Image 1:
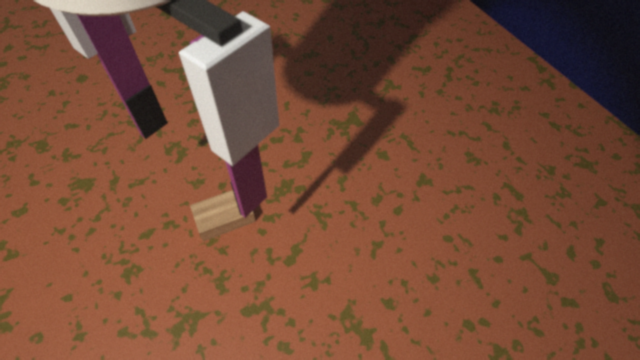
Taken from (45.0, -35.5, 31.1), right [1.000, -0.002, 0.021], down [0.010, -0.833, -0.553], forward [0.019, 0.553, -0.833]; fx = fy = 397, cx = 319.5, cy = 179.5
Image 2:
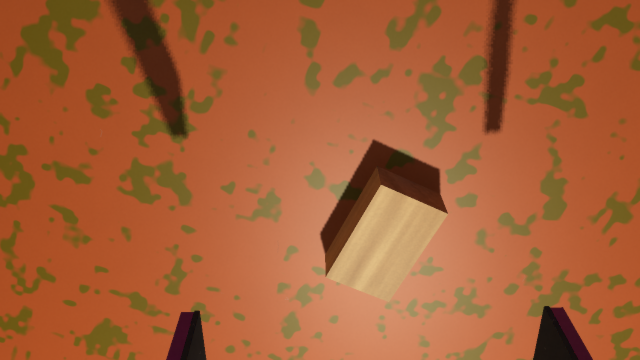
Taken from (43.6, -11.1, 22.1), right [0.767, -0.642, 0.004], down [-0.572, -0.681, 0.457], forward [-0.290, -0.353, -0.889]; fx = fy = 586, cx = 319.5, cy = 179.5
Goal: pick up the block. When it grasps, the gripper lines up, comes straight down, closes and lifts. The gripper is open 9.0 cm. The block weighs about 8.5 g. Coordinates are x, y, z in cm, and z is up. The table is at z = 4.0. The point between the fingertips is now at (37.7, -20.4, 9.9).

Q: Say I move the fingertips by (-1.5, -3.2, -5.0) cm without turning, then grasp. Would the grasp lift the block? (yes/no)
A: no
